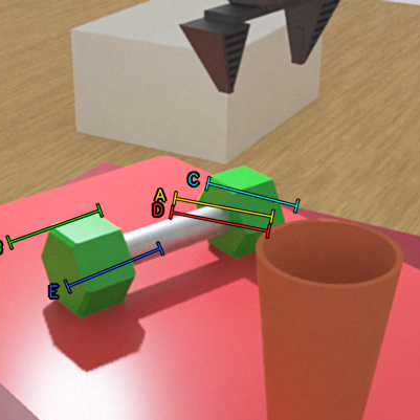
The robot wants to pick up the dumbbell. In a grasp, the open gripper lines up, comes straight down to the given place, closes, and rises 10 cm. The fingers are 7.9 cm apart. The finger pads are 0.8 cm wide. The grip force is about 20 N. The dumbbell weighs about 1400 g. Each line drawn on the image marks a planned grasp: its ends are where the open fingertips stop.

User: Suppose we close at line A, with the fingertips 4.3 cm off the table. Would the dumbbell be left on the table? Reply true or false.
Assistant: true
